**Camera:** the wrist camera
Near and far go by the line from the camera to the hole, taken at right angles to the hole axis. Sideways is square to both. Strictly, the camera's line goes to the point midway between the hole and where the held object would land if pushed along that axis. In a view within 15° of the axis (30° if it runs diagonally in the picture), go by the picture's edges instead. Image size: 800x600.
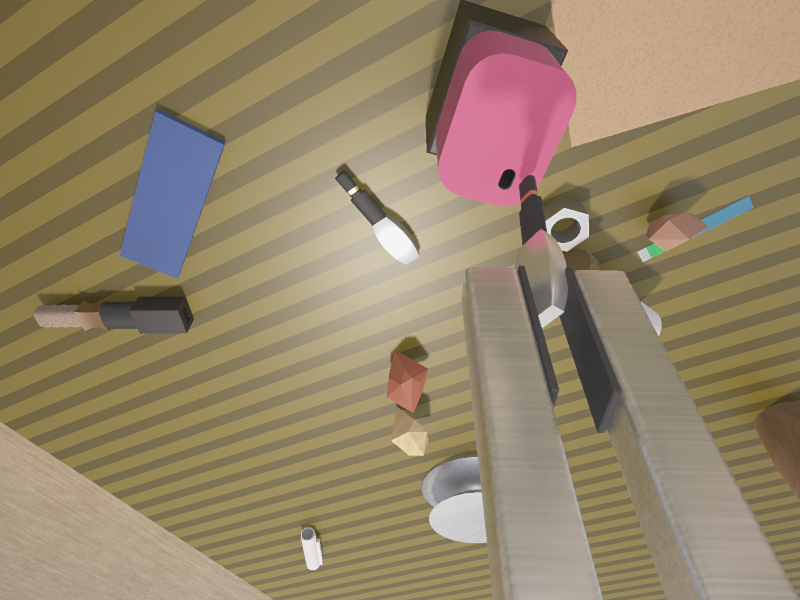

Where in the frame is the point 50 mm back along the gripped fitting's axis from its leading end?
(544, 311)
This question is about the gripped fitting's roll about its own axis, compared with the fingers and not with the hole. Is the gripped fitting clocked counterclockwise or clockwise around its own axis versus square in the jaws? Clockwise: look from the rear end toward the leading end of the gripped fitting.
clockwise
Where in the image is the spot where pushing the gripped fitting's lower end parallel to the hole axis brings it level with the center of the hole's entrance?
(525, 177)
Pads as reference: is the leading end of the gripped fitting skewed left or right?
right
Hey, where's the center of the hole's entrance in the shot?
(506, 179)
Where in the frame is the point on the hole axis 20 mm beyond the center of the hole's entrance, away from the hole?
(517, 213)
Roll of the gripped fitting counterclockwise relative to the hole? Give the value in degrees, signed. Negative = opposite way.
-17
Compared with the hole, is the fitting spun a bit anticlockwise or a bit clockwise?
clockwise
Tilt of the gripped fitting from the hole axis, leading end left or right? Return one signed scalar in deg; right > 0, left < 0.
7
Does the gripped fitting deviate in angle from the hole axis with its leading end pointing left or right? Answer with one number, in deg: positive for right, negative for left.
7
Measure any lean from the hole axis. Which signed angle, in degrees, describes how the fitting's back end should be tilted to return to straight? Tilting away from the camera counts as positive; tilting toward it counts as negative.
-6°
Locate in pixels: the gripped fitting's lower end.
(527, 182)
